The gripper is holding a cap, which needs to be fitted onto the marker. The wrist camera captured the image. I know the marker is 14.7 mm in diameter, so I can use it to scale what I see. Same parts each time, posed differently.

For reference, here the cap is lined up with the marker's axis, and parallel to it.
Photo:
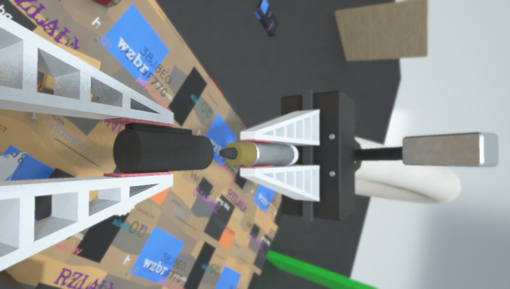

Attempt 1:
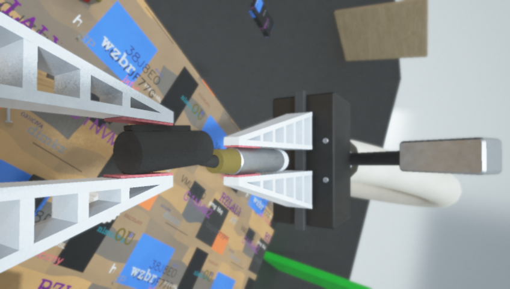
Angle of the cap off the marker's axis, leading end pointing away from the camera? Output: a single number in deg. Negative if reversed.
1
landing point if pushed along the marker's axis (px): (201, 147)

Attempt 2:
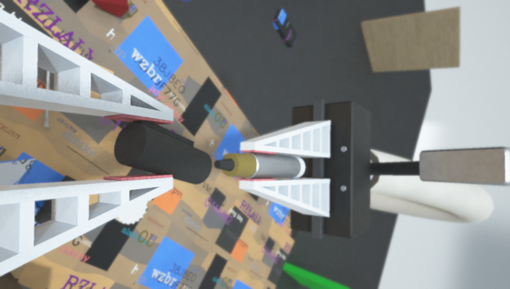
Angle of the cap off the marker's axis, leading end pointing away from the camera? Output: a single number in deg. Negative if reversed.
7
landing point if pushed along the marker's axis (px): (214, 167)

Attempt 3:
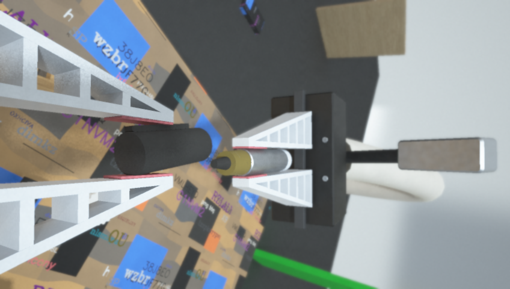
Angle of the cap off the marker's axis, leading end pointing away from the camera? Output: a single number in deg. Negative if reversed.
0
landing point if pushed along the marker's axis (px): (201, 144)

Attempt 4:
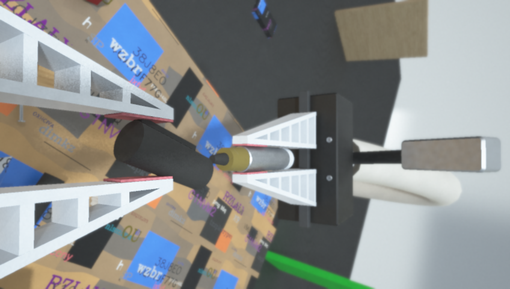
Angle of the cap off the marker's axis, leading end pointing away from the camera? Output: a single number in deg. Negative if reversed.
-1
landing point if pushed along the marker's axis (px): (213, 172)

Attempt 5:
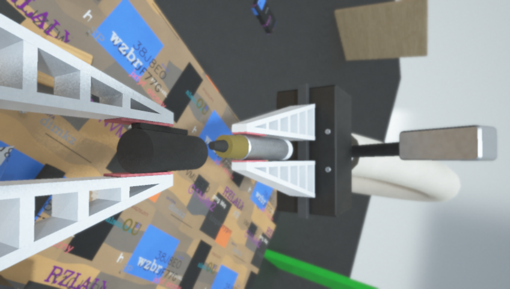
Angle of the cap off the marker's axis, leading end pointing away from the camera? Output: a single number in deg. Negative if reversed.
11
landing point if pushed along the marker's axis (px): (206, 153)

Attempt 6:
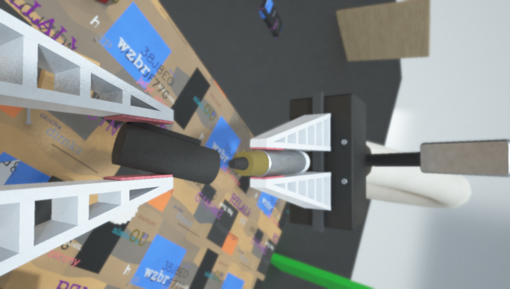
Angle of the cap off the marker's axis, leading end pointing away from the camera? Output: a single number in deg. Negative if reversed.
-22
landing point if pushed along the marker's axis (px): (224, 166)

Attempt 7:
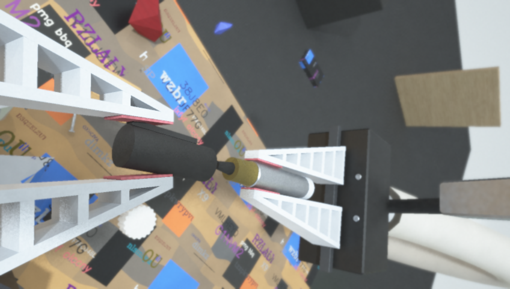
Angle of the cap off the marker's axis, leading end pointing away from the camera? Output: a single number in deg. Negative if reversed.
1
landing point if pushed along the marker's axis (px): (219, 168)
